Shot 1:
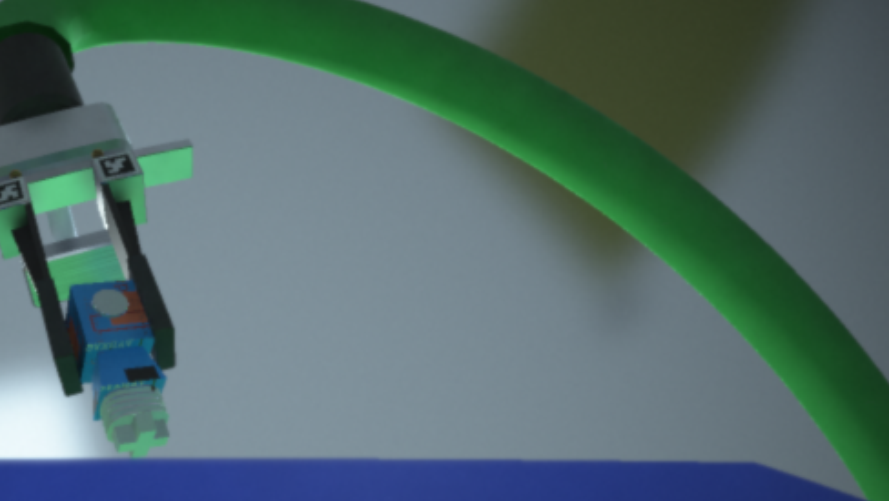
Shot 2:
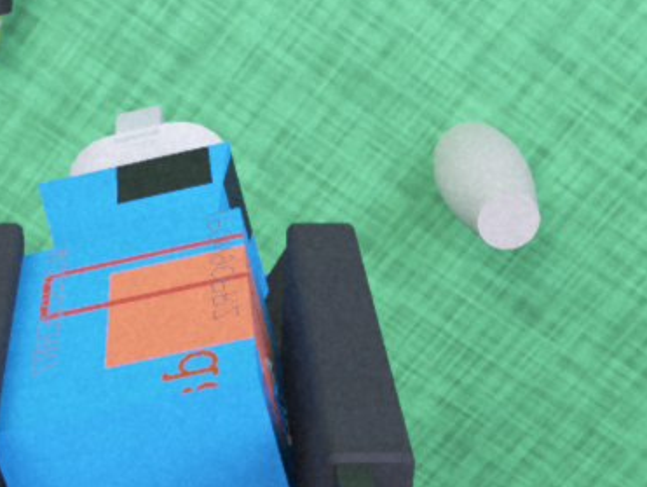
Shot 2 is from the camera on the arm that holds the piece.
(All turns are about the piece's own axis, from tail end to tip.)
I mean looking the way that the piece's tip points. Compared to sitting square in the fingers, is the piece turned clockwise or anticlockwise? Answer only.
anticlockwise
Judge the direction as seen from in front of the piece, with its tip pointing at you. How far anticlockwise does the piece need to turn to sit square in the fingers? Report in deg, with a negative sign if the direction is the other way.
14
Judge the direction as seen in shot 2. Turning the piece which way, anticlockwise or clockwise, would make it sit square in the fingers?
clockwise
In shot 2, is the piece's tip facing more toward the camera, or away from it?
away
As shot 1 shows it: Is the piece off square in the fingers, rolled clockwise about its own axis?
yes
